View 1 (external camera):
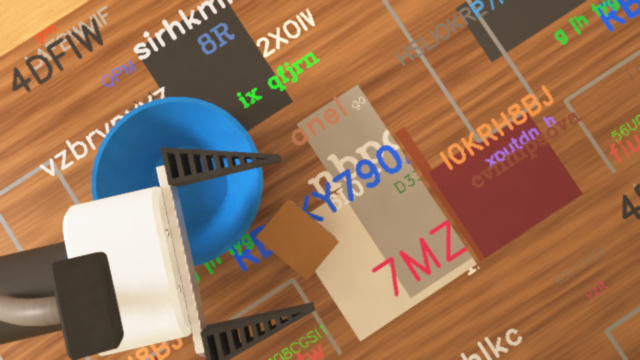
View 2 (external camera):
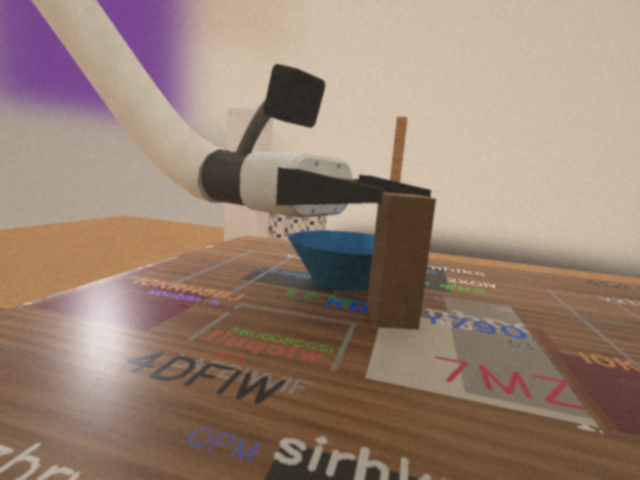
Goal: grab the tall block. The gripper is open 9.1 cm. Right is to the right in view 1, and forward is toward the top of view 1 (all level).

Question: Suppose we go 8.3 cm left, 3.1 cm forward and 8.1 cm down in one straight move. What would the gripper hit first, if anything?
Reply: The bowl
